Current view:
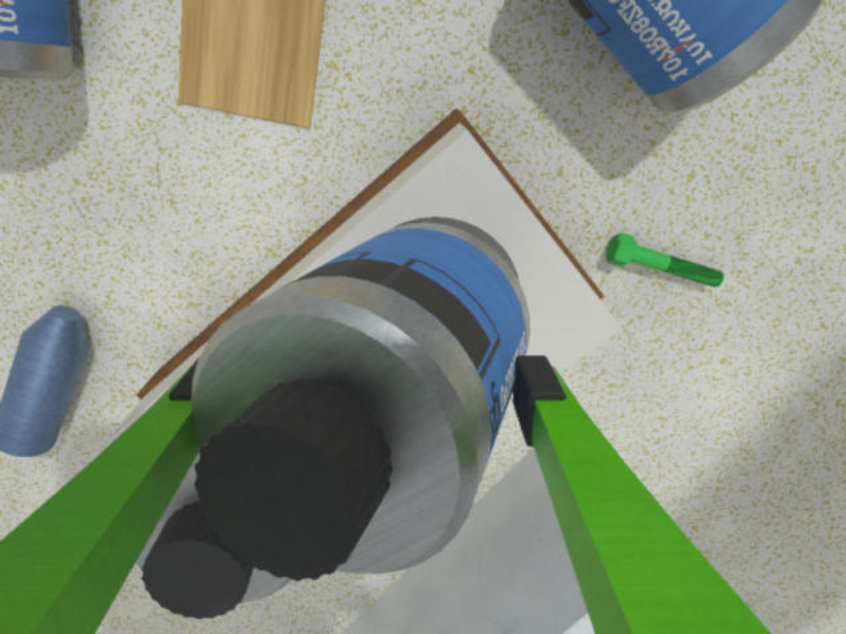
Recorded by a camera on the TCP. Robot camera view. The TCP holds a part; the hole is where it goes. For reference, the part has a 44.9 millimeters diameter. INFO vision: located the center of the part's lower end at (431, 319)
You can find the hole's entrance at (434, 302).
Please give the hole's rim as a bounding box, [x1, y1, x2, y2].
[348, 216, 521, 378]

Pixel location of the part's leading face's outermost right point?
(522, 320)

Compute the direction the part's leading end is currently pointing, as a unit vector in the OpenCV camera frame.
[0.31, -0.32, 0.90]

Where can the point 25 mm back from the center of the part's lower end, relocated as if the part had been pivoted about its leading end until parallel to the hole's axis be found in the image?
(435, 370)

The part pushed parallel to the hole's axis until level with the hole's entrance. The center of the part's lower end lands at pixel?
(428, 285)

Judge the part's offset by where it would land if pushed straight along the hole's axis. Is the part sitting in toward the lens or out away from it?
in

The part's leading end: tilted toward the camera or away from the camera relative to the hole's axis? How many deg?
4 degrees away

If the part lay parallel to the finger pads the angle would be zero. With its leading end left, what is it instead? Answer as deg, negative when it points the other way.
-18
